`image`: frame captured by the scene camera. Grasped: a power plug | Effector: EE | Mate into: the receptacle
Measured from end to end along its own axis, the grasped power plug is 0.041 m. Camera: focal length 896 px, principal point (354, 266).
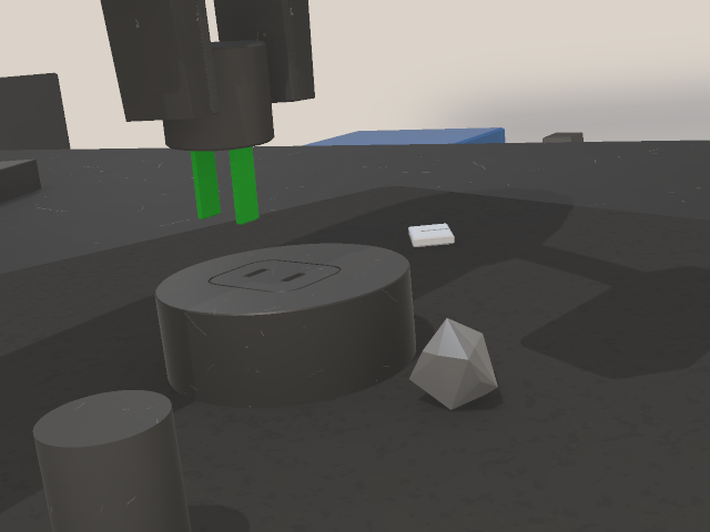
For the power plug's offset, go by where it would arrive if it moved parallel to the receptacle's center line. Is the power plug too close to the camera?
Yes.
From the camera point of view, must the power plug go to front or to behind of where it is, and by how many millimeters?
To behind, 3.4 mm
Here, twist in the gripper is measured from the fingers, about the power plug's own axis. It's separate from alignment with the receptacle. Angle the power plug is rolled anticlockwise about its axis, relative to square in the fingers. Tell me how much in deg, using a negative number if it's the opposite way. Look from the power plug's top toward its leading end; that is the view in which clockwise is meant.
2
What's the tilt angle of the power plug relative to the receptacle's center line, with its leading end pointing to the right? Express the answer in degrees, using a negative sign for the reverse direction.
-1
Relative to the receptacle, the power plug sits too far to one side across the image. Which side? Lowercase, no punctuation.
left
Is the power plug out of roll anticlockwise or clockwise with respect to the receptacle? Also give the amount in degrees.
Anticlockwise, 1°
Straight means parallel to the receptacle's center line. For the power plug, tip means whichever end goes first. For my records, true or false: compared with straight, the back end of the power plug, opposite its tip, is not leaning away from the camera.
True
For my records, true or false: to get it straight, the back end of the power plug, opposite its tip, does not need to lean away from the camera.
False
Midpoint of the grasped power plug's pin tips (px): (228, 219)
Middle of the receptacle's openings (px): (274, 274)
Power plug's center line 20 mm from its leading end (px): (219, 137)
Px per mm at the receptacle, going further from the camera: 1.0
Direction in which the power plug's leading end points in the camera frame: [0.06, 0.95, 0.30]
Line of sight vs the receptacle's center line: 75°
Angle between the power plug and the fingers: 4°
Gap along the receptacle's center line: 16.1 mm
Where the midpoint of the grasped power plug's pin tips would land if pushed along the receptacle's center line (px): (236, 283)
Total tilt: 3°
